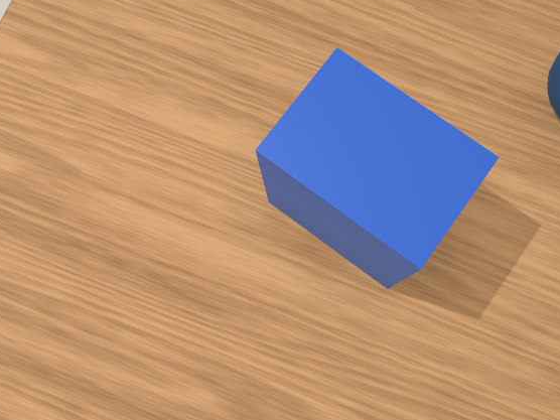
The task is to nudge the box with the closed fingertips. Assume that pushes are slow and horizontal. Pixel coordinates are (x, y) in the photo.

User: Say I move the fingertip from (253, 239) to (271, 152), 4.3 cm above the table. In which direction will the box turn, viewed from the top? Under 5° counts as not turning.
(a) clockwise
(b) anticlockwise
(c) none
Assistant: a
